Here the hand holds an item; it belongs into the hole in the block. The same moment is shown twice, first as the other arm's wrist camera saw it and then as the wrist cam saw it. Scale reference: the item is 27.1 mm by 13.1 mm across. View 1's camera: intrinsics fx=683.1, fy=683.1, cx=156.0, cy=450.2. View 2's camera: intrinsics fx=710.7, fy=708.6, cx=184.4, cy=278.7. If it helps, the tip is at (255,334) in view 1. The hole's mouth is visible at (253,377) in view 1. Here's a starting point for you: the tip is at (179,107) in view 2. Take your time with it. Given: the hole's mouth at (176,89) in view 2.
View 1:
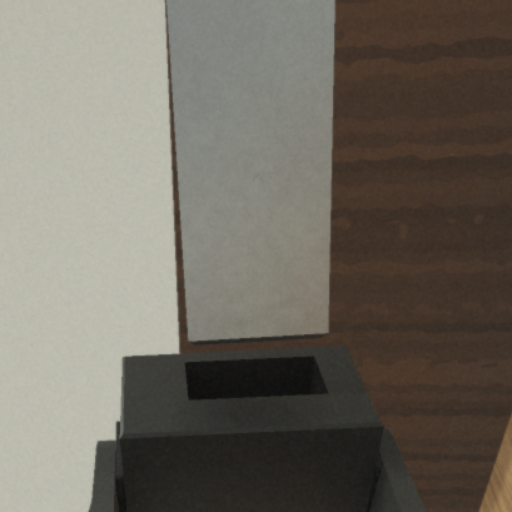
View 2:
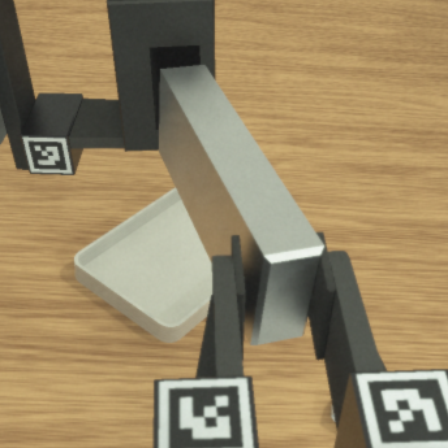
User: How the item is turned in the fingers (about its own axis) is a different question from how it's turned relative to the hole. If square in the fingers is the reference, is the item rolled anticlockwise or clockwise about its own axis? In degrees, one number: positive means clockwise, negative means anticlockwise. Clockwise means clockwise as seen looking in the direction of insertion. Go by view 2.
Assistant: 5
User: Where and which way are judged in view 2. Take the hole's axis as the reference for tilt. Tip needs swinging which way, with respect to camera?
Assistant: Toward the camera.
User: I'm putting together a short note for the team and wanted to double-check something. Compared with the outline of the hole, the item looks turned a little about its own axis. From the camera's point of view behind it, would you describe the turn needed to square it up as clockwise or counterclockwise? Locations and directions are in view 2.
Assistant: Counterclockwise
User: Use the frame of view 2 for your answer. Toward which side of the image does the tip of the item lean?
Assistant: Left
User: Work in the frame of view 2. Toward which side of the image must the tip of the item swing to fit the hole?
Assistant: Right
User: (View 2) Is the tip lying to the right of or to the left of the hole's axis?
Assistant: right
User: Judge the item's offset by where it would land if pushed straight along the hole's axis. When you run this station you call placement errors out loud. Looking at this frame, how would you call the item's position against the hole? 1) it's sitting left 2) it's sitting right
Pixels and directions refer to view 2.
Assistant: 2
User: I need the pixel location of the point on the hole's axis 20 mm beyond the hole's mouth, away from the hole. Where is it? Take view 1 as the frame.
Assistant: (258,290)
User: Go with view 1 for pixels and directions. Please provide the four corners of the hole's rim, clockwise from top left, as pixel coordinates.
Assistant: (184,362), (314,356), (328,393), (188,400)
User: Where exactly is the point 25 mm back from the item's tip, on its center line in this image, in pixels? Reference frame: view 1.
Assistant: (252,205)
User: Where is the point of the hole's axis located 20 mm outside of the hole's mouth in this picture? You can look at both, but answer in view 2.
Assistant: (177,127)
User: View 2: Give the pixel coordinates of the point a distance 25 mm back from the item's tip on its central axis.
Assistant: (205,153)
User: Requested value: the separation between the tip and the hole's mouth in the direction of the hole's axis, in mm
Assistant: 9.8 mm
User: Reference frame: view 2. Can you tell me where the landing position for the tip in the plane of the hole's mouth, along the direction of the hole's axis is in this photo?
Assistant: (179,89)
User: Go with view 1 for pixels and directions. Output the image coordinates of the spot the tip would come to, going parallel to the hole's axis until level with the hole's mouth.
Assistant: (253,375)
